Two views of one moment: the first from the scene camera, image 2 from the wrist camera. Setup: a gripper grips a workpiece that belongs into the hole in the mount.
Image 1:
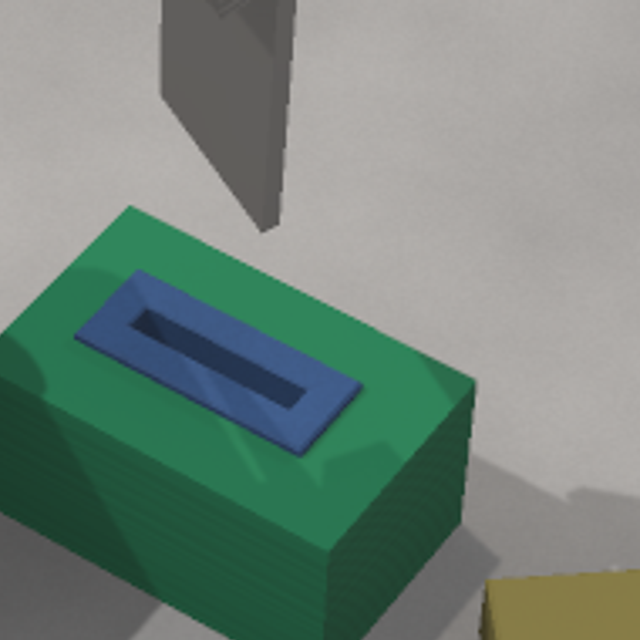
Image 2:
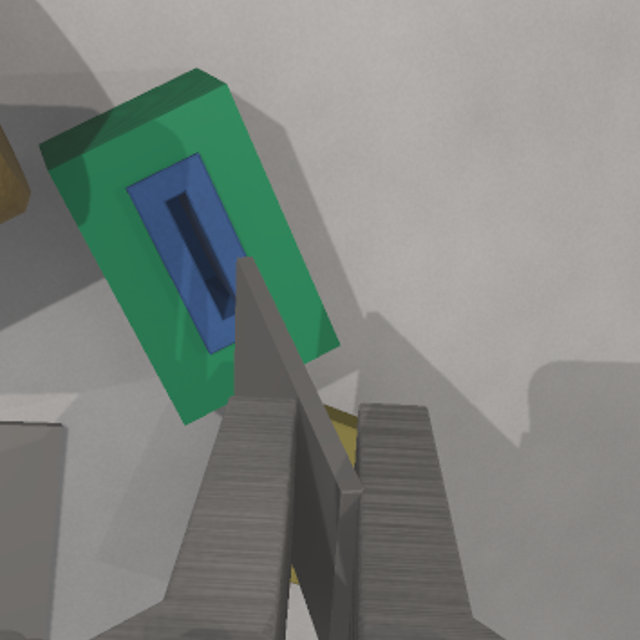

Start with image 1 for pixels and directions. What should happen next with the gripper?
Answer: Tilt the workpiece's tail end 8 degrees away from the camera, pivoting on its tip. Roll it 24 degrees counterclockwise, as seen from its tail end. Move the workpiece 1.9 mm away from the camera. Then slide it straight in.
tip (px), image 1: [218, 160]
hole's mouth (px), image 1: [217, 356]
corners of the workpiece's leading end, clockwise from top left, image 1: [159, 95], [177, 87], [279, 226], [261, 234]
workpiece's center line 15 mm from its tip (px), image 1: [222, 69]
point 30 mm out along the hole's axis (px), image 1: [219, 173]
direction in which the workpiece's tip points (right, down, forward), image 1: [-0.02, 0.42, 0.91]
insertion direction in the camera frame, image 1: [0.00, 0.54, 0.84]
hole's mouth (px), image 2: [205, 258]
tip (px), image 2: [242, 327]
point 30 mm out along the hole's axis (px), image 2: [243, 309]
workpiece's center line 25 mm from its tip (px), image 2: [276, 410]
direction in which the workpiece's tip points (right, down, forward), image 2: [-0.23, -0.50, 0.84]
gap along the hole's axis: 33.7 mm
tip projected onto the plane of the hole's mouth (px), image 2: [199, 267]
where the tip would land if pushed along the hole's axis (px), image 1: [217, 367]
